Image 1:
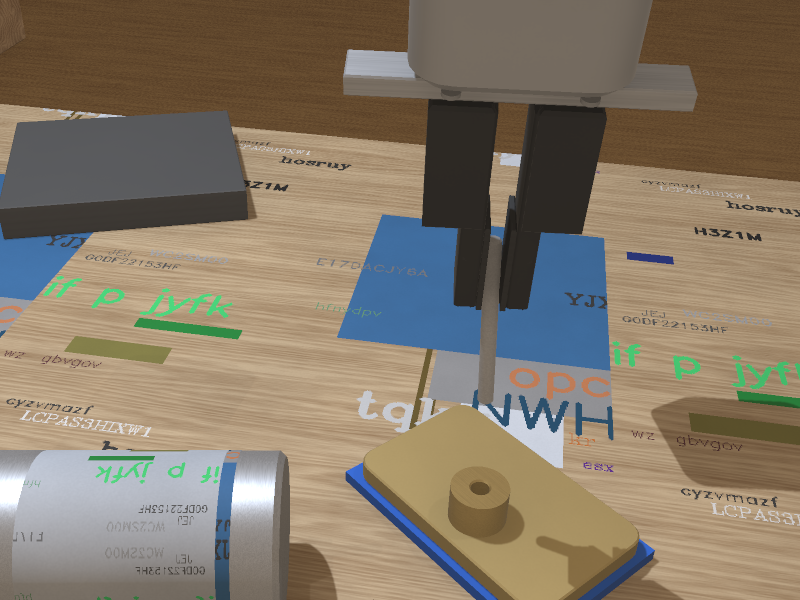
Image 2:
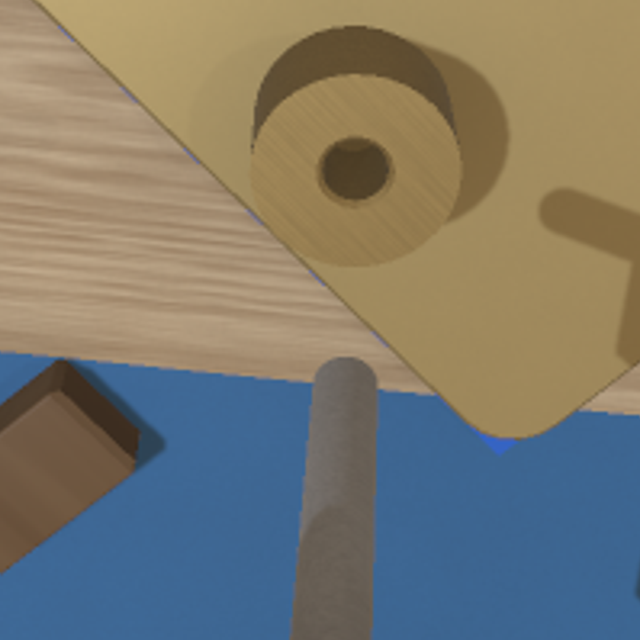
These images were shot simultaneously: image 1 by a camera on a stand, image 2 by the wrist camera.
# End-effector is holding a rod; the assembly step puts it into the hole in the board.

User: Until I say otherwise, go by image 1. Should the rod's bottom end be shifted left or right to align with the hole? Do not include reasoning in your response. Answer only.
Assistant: Right
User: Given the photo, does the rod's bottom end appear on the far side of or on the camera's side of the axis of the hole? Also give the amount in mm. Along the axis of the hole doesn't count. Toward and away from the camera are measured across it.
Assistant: Camera's side, 0.5 mm
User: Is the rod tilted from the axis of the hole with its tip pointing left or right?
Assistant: Right
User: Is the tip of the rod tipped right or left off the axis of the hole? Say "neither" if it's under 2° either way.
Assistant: Right
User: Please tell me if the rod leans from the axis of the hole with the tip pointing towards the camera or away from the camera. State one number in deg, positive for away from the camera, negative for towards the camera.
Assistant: -1
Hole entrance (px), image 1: (480, 487)
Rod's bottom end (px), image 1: (485, 400)
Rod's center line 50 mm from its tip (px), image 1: (491, 271)
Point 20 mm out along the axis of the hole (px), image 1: (484, 445)
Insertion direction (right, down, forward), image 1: [-0.04, 0.84, 0.55]
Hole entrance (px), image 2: (355, 172)
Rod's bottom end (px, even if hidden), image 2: (345, 381)
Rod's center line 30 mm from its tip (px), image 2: (332, 606)
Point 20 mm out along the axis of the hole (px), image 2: (359, 264)
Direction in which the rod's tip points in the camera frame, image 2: [0.04, -0.33, 0.94]
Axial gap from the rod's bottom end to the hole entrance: 39.9 mm
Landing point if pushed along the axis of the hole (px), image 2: (340, 175)
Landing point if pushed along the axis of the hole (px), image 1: (475, 487)
